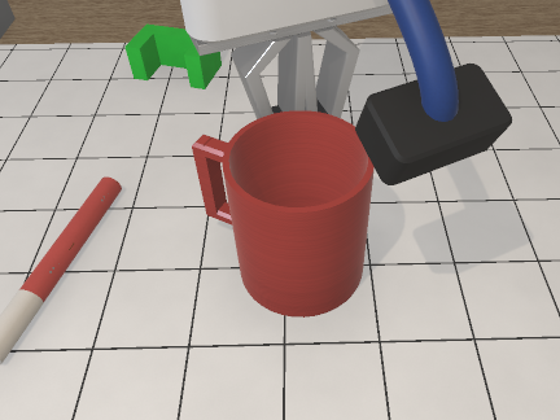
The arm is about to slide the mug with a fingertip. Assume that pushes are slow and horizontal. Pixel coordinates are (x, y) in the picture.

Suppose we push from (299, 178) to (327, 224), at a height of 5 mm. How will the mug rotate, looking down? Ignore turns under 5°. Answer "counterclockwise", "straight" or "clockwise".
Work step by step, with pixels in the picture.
In the picture, it goes mostly down.
The center of mass is at (291, 219). Projected to the push's height, it's at (293, 255).
The push's line passes right of the center of mass.
Pushing down, right of the center of mass, turns it clockwise.
Answer: clockwise
